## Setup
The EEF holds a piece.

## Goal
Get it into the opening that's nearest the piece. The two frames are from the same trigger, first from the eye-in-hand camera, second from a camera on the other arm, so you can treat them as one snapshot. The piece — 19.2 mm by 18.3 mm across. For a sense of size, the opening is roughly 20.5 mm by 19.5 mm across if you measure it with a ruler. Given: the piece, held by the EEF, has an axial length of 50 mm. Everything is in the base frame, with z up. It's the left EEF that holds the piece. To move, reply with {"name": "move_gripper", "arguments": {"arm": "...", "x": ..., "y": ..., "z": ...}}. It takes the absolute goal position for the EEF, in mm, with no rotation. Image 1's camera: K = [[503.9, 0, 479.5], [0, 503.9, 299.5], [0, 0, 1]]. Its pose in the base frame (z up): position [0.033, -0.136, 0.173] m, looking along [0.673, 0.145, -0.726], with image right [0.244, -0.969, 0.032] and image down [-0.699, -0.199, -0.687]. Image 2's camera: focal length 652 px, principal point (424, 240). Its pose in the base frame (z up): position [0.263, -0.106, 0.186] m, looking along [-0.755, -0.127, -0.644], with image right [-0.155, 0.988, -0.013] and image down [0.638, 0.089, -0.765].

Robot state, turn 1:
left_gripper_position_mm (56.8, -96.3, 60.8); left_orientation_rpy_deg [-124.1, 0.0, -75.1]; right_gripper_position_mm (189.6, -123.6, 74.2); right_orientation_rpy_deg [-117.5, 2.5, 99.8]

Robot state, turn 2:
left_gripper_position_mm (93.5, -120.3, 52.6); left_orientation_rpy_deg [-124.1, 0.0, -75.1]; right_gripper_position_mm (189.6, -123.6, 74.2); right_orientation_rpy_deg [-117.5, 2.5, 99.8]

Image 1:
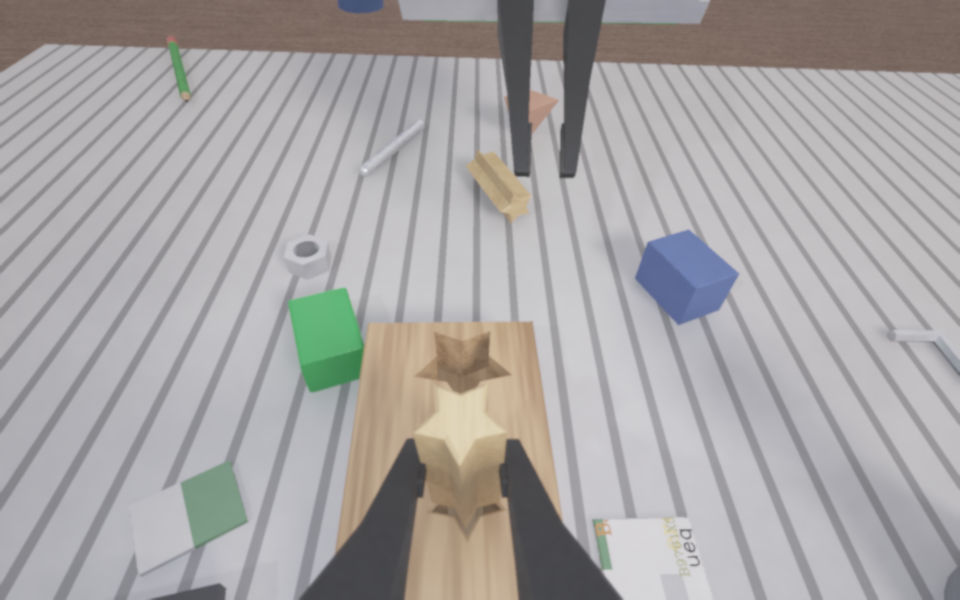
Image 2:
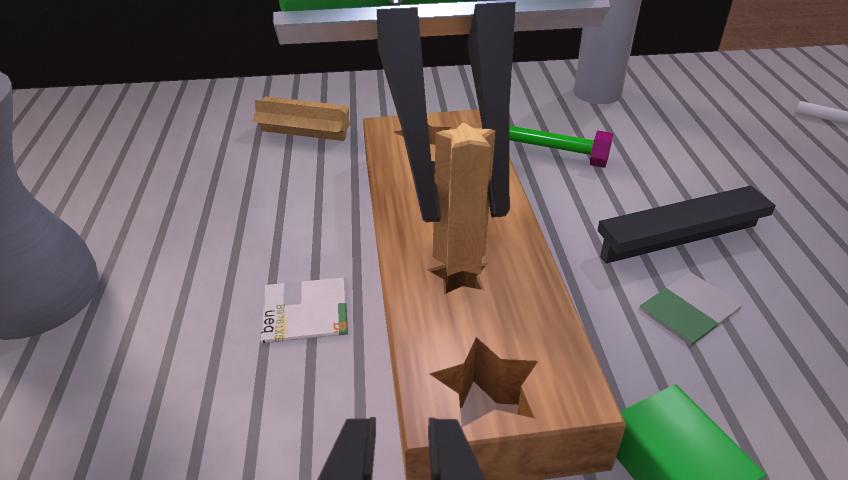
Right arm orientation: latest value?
[-117.5, 2.5, 99.8]
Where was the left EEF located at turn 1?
(56.8, -96.3, 60.8)
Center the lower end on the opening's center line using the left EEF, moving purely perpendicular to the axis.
{"name": "move_gripper", "arguments": {"arm": "left", "x": 93.7, "y": -120.4, "z": 52.6}}
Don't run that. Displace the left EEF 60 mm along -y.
{"name": "move_gripper", "arguments": {"arm": "left", "x": 93.5, "y": -180.3, "z": 52.6}}
